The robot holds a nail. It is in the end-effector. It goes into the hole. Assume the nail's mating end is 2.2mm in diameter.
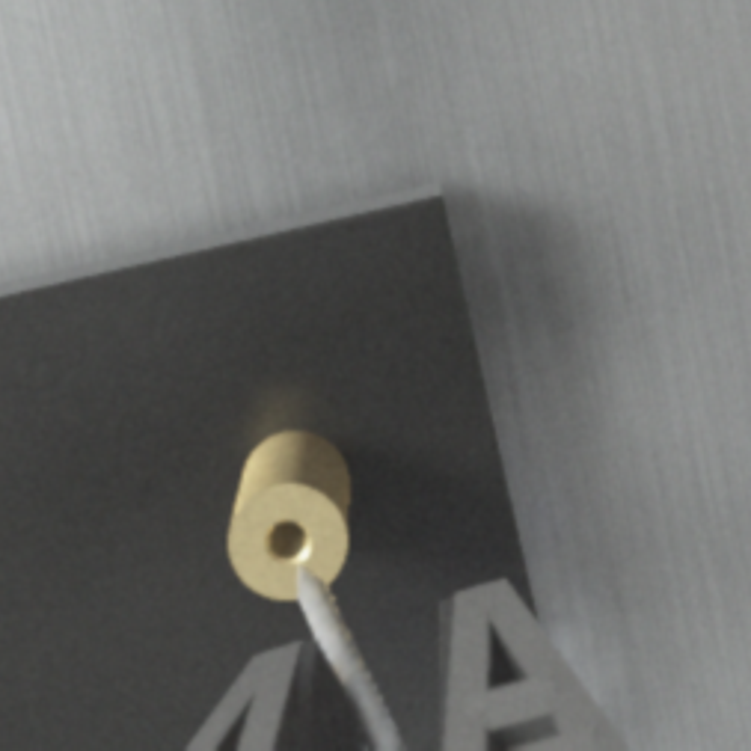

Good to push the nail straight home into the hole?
No. Tilt the nail's tail end 19° left and 4° to the near side, pivoting on its tip. Shift the nail 1.2 mm left. Then slide it straight in.
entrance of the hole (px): x=287, y=542
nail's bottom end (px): x=300, y=566
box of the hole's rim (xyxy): [268, 522, 307, 561]
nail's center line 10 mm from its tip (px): x=340, y=650
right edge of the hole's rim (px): x=307, y=544
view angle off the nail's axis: 36°
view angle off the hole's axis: 27°
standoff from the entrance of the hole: 2.8 mm
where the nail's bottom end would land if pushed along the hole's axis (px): x=302, y=548
